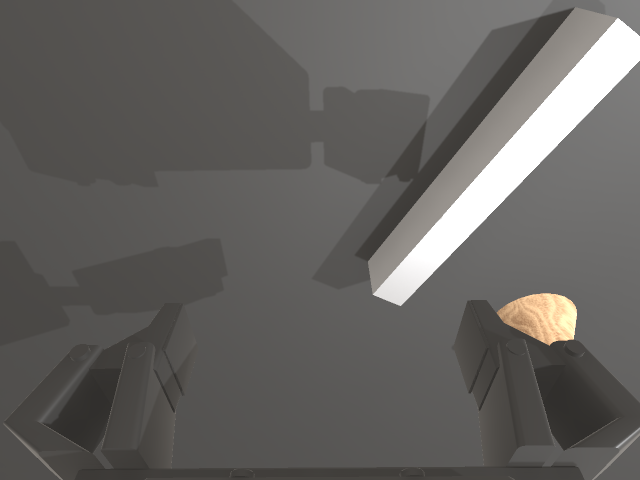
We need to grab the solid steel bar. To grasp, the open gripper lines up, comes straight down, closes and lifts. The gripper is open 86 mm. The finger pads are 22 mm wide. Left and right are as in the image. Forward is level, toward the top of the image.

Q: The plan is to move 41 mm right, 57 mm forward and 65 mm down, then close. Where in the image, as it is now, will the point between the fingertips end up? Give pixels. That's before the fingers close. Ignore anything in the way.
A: (436, 82)

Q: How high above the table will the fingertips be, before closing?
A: 13 mm

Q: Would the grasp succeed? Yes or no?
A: No

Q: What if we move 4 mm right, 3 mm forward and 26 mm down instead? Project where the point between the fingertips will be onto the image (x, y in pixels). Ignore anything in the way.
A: (336, 266)

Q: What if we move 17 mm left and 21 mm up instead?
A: (264, 383)
